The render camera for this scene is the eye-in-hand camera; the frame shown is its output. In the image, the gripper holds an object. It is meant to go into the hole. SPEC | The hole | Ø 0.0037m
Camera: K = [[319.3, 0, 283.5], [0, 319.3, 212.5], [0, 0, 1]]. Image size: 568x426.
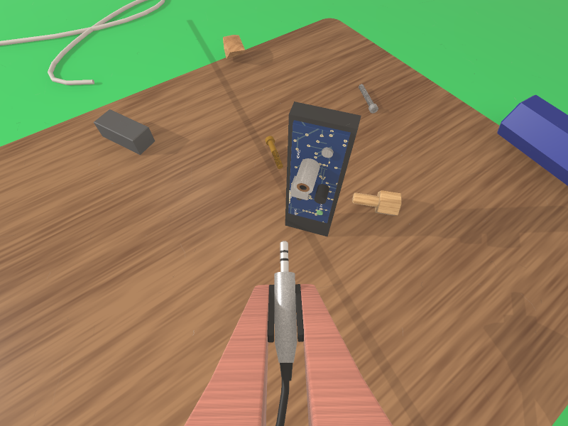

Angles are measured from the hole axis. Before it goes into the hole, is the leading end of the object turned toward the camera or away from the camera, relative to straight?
toward
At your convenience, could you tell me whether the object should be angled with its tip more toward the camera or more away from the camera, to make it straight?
Away
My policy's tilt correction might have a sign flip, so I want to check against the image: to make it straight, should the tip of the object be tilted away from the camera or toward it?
The tip should be tilted away from the camera.
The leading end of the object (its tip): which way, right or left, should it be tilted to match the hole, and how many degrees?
Right, 19°
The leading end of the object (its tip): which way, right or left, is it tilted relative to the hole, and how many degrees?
Left, 19°
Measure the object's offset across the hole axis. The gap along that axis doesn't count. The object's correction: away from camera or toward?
Away from the camera.
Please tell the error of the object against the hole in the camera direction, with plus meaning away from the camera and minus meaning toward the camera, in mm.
-3.1 mm
